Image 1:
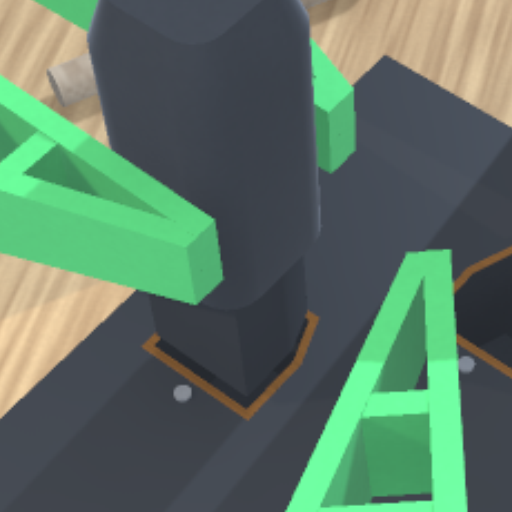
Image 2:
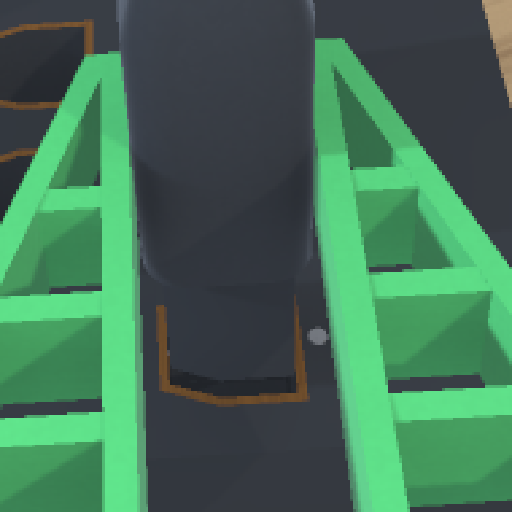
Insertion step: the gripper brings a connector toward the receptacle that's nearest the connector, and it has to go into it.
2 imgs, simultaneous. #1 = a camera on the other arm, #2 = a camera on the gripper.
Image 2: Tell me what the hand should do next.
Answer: It's lined up and straight, so push it straight in.
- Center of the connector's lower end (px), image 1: [239, 328]
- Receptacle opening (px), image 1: [239, 337]
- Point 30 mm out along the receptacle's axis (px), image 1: [216, 172]
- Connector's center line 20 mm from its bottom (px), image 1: [225, 221]
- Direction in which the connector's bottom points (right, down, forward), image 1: [-0.03, 0.56, 0.83]
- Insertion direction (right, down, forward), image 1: [-0.03, 0.56, 0.83]
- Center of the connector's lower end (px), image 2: [228, 329]
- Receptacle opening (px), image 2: [229, 343]
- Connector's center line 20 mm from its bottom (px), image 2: [223, 208]
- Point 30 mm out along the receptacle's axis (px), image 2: [222, 155]
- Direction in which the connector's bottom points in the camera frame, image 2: [0.05, 0.70, 0.71]
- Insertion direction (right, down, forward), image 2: [0.05, 0.70, 0.71]
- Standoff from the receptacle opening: 2.1 mm
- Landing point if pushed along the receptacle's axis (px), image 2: [229, 341]
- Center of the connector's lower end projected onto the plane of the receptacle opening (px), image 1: [241, 338]
